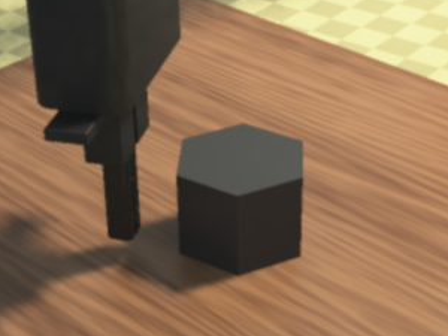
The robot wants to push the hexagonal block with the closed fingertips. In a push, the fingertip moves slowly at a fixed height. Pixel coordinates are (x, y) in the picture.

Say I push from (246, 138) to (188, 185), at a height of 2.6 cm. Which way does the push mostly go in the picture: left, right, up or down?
left

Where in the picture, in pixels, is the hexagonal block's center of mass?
(241, 197)

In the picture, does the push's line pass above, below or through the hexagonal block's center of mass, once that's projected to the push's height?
Above it

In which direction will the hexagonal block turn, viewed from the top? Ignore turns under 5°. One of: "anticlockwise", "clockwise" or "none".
anticlockwise
